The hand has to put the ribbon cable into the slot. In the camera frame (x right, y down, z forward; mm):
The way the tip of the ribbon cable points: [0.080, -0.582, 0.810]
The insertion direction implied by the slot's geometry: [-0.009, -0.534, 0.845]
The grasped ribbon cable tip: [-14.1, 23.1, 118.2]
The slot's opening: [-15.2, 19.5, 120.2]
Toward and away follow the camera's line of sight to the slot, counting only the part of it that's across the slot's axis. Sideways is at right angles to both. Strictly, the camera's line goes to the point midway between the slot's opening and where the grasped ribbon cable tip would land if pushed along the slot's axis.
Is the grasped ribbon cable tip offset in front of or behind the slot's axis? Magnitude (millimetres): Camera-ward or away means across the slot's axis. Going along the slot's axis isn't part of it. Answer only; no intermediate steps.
1.7 mm behind
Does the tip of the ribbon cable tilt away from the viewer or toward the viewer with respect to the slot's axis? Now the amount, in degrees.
4 degrees toward
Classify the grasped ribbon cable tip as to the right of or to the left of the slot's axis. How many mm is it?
1.4 mm right
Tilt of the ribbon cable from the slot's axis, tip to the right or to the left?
Right
